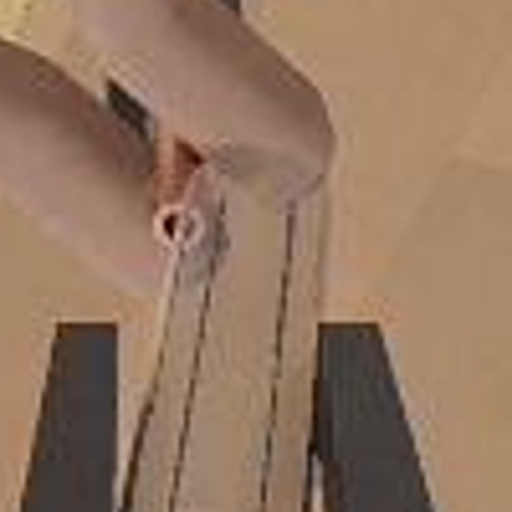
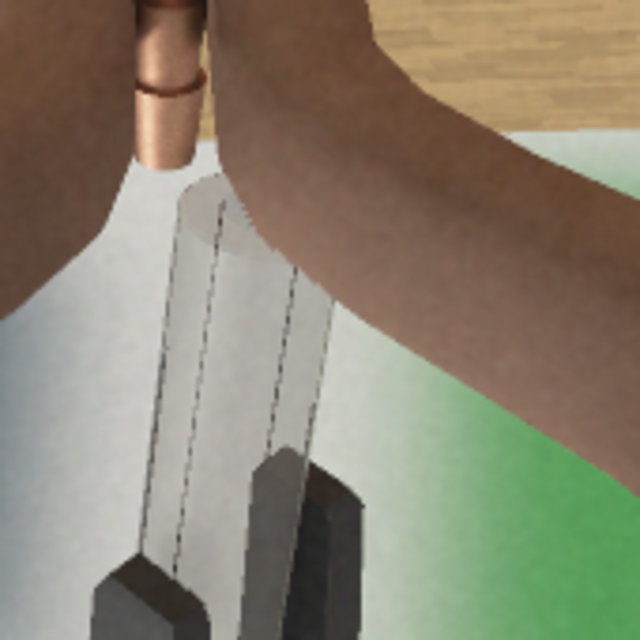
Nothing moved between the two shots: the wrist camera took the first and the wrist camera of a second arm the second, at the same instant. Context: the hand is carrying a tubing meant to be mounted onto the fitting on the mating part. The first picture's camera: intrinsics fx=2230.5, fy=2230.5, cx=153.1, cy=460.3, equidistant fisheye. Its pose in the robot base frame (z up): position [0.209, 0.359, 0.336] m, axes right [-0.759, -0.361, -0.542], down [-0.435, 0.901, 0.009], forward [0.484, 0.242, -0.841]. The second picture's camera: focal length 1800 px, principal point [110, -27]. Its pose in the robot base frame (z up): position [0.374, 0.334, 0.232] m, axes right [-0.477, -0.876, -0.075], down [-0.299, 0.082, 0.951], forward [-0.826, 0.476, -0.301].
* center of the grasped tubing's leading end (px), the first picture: [257, 213]
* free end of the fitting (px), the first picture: [179, 226]
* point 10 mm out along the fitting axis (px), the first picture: [180, 301]
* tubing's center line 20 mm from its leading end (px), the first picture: [234, 378]
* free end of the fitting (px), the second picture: [163, 153]
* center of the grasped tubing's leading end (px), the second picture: [262, 210]
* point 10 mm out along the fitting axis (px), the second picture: [159, 296]
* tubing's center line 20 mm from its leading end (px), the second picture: [224, 485]
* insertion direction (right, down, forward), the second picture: [0.01, -0.88, -0.47]
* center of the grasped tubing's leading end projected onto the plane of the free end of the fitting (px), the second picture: [266, 144]
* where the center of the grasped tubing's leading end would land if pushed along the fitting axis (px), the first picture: [254, 181]

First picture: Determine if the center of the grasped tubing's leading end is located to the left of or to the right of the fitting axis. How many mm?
right, 5.1 mm

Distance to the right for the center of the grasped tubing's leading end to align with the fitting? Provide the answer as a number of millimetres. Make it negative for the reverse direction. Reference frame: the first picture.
-5.1

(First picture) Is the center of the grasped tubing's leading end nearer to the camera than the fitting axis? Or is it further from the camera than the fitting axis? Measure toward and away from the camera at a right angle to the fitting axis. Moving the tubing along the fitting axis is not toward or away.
nearer
